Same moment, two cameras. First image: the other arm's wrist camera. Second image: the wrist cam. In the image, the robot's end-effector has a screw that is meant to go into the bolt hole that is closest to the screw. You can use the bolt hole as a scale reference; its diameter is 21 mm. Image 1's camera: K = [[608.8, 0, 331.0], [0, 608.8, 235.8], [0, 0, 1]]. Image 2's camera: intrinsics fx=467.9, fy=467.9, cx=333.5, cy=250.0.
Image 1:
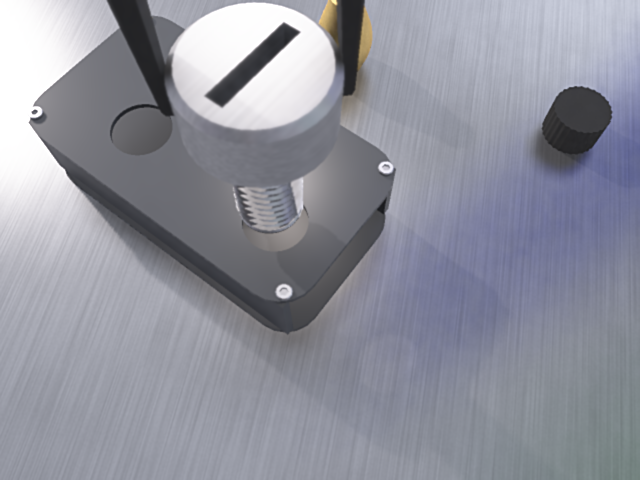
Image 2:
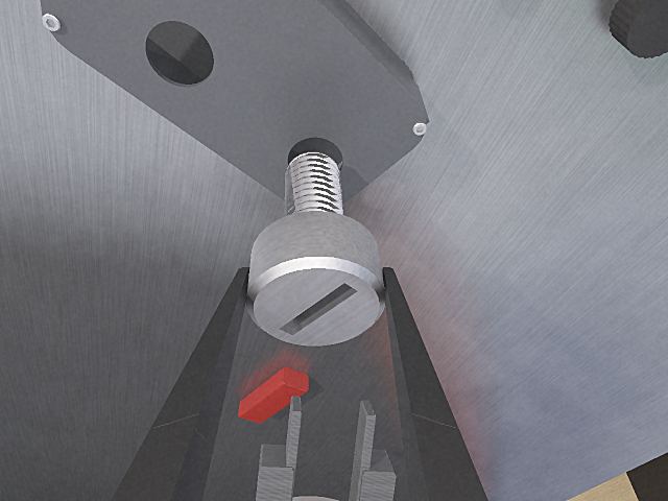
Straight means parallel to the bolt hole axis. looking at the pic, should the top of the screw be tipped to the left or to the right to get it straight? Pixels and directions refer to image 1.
left
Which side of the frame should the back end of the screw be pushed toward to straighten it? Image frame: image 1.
Left
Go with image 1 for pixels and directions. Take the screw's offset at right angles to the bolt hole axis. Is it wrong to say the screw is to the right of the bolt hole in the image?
Yes
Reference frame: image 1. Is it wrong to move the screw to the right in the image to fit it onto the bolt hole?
No
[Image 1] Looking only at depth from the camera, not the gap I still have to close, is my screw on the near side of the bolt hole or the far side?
It's on the far side.
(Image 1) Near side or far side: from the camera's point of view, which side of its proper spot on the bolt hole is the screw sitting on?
Far side
